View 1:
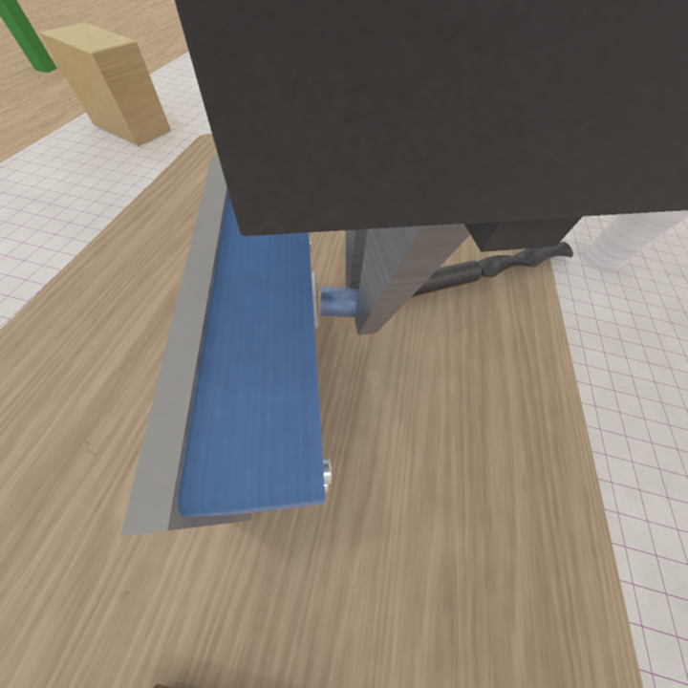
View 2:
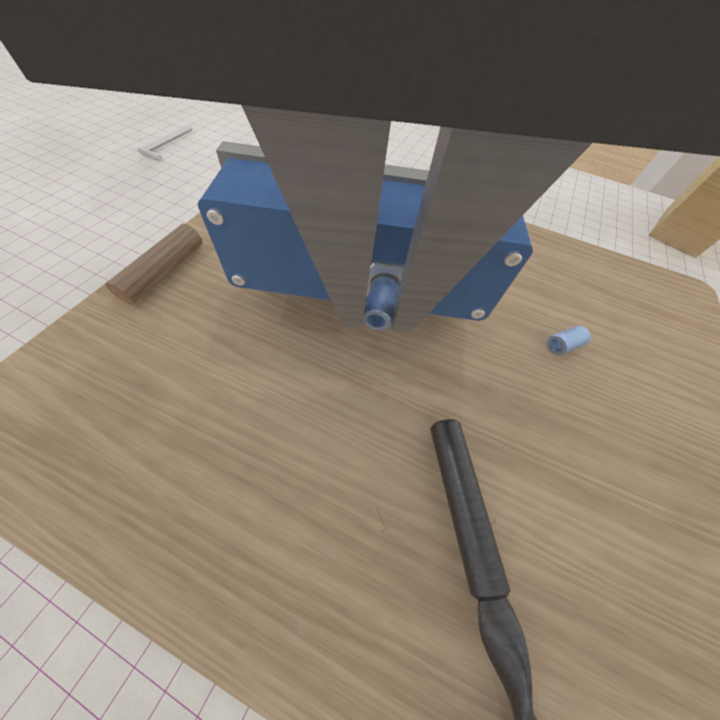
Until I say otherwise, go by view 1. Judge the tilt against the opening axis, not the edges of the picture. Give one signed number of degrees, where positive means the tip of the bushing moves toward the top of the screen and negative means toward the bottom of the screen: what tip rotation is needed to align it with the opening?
-4.9
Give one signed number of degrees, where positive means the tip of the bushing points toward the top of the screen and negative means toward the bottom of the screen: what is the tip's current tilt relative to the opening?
4.9
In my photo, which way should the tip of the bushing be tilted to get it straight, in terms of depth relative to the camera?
Toward the camera
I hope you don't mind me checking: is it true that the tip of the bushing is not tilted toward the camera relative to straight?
Yes
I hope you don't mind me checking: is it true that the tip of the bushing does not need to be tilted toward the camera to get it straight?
No
